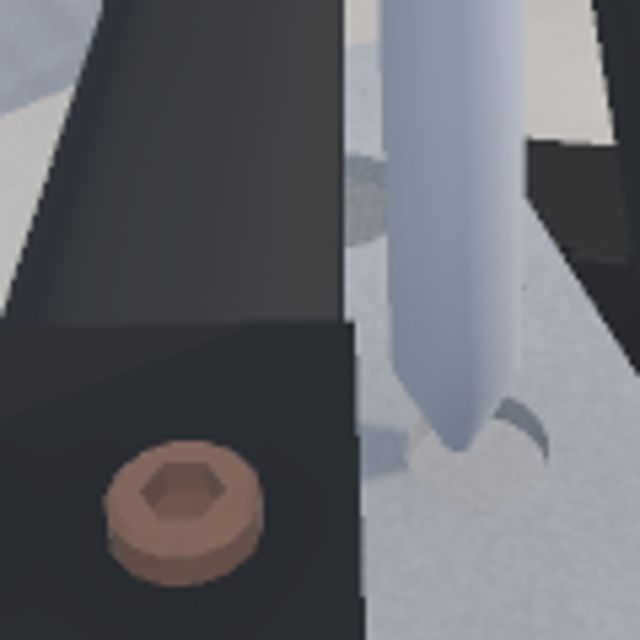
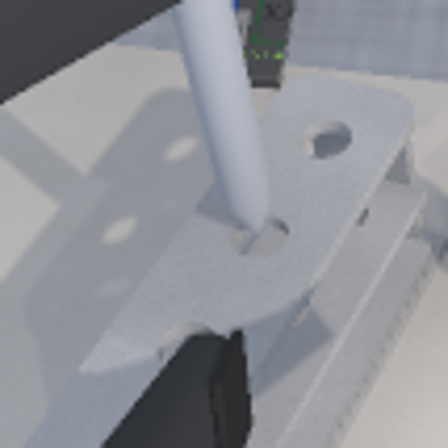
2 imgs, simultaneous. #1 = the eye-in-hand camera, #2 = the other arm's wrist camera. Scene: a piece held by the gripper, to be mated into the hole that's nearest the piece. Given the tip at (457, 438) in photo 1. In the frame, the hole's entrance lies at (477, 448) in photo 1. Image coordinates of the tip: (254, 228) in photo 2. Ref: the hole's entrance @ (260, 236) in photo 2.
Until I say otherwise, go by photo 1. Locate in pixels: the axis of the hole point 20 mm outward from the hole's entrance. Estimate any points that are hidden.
(476, 265)

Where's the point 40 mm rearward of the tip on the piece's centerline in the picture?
(451, 18)

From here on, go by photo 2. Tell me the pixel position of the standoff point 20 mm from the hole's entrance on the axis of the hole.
(235, 159)

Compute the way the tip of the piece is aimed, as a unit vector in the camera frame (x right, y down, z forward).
[0.04, 0.60, 0.80]

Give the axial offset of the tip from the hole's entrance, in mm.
1.1 mm

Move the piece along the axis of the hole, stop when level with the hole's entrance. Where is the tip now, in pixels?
(256, 232)

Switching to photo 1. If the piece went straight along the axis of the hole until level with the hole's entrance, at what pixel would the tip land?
(457, 447)

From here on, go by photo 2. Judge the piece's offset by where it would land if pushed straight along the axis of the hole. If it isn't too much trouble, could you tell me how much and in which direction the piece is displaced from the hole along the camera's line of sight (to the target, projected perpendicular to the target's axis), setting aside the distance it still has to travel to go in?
1.4 mm away from the camera

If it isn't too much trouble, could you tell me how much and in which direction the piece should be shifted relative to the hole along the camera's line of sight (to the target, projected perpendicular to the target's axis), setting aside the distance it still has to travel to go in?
1.4 mm toward the camera

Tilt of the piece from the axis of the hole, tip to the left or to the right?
left

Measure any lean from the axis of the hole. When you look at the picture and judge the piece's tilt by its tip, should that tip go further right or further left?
The tip should go further right.

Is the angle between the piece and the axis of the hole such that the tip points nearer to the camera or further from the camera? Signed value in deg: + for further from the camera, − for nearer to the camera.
-2

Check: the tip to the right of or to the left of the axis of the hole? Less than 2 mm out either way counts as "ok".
ok

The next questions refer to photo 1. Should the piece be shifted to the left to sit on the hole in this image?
No

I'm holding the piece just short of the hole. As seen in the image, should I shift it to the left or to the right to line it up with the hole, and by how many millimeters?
To the right, 1.5 mm
